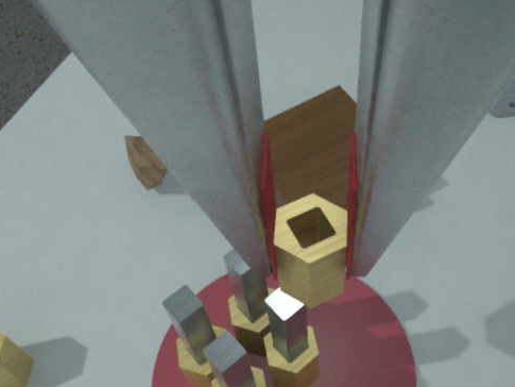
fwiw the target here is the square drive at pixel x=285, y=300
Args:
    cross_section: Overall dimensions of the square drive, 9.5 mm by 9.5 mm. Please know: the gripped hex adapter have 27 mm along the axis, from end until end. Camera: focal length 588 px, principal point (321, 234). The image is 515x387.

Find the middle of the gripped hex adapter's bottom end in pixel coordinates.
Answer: (312, 276)
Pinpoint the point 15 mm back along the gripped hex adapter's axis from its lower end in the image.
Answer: (311, 250)
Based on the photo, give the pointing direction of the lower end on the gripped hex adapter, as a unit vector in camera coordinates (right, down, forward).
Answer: [0.00, 0.53, 0.85]
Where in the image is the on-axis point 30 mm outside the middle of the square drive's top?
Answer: (279, 252)
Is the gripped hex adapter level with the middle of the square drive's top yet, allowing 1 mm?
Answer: no
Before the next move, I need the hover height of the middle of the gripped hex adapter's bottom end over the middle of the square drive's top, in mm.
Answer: 12.4
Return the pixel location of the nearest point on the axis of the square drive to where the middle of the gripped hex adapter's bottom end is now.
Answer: (283, 282)
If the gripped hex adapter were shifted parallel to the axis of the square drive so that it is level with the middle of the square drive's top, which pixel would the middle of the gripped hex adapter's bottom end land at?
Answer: (312, 294)
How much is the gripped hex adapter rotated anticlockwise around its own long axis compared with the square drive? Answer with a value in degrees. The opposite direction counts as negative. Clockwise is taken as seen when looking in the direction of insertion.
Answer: -15
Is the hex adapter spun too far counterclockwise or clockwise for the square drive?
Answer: Clockwise
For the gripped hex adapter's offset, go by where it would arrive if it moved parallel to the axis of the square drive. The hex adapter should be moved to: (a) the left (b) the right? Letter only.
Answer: a
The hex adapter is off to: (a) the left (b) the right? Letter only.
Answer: b
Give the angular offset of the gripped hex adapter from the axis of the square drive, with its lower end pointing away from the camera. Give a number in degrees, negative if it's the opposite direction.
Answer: 0
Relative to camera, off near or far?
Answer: Far
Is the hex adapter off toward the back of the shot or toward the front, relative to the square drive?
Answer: Toward the back
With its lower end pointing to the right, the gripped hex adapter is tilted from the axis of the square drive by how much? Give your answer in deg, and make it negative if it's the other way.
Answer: 0
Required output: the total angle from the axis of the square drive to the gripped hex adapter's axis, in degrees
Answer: 0
